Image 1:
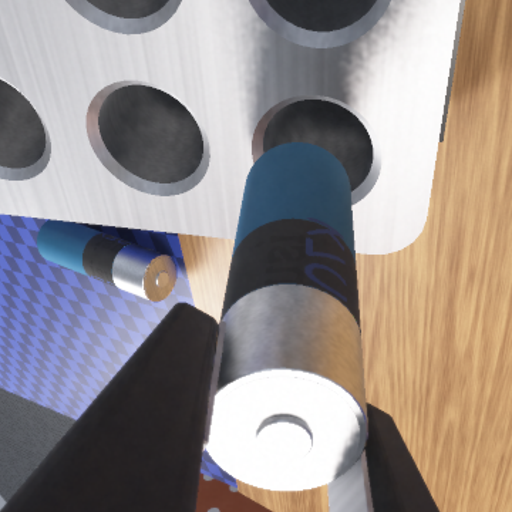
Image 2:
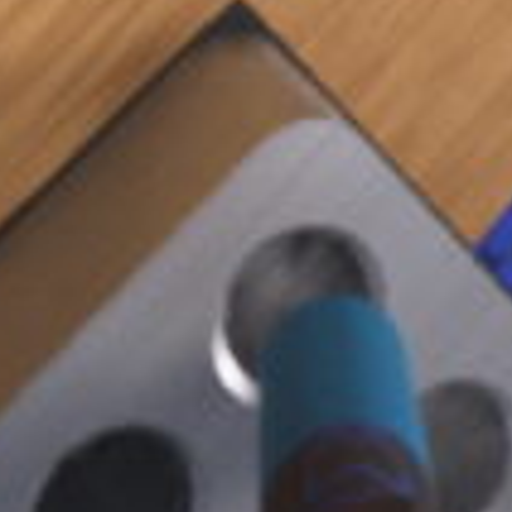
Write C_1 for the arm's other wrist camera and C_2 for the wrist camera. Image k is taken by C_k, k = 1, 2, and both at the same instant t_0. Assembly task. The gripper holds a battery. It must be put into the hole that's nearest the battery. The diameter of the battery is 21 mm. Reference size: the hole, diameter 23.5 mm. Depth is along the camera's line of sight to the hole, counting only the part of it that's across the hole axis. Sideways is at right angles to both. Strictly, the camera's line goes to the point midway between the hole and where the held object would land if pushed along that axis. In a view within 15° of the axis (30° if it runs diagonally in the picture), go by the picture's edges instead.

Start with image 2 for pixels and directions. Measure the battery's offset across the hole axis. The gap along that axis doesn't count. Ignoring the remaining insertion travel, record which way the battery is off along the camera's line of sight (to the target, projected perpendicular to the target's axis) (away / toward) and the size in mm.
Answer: Away, 1 mm
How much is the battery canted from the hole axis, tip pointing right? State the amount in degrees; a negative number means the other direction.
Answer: 13
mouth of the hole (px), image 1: [315, 157]
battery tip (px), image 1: [297, 194]
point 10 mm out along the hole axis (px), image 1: [307, 186]
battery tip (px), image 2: [333, 367]
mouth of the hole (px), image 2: [302, 317]
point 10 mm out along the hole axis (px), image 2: [322, 350]
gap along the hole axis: 13 mm
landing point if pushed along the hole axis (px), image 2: [307, 324]
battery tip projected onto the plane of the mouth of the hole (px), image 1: [309, 156]
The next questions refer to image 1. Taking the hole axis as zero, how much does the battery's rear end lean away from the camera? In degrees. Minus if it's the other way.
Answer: -14
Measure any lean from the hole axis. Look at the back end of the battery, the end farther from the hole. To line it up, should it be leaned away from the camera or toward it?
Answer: Away
